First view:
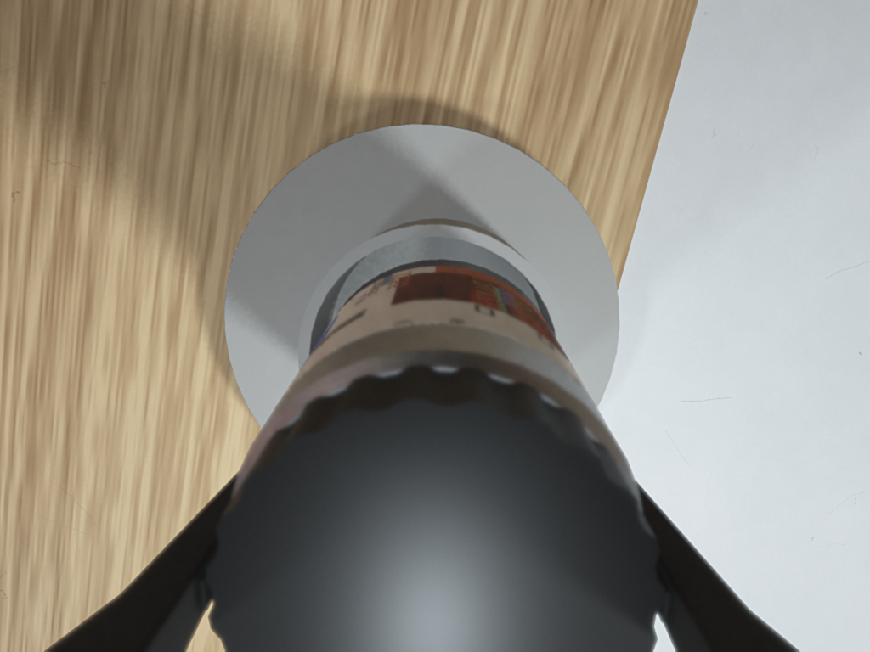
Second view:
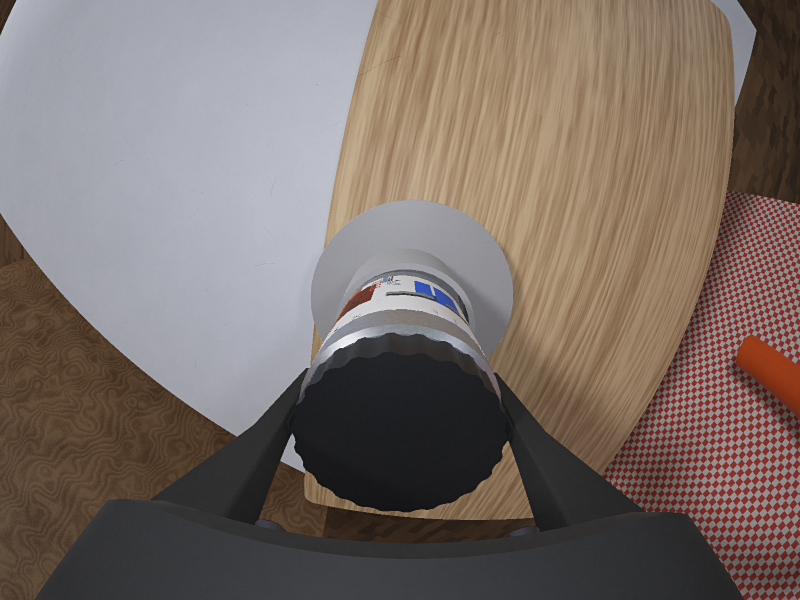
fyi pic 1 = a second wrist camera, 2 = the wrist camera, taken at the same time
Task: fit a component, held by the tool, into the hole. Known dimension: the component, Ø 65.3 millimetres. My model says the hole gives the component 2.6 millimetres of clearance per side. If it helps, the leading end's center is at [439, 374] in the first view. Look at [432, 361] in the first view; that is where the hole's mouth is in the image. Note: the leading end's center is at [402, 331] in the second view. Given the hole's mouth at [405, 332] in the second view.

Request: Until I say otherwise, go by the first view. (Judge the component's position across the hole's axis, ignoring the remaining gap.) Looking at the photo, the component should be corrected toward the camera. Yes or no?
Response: Yes
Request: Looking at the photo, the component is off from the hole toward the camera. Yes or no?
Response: No
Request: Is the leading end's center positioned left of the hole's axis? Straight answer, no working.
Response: no
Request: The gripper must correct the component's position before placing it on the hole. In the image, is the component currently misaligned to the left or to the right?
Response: To the right
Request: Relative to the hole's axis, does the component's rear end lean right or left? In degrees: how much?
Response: right, 1°
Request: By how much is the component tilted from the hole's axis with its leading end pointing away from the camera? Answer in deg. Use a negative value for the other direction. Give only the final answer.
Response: -4
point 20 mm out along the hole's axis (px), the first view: [430, 383]
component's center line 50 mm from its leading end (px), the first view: [437, 463]
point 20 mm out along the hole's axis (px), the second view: [406, 350]
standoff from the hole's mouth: 3.9 mm
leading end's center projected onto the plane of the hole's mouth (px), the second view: [401, 328]
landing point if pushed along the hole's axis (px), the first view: [439, 370]
